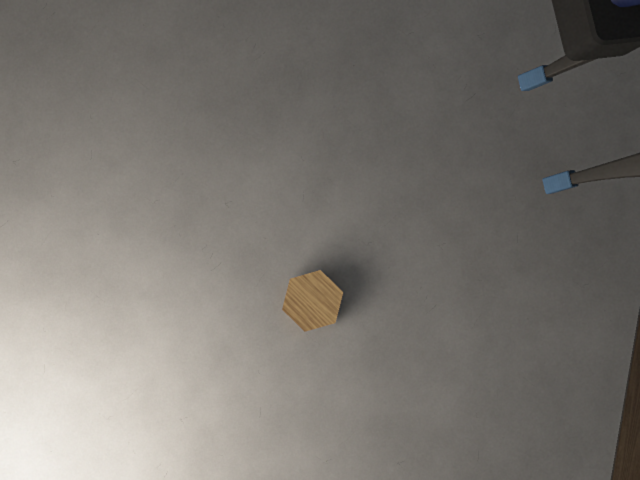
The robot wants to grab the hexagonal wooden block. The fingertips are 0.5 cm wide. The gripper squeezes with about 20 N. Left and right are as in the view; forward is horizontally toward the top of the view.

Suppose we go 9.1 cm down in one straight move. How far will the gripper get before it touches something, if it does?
All the way
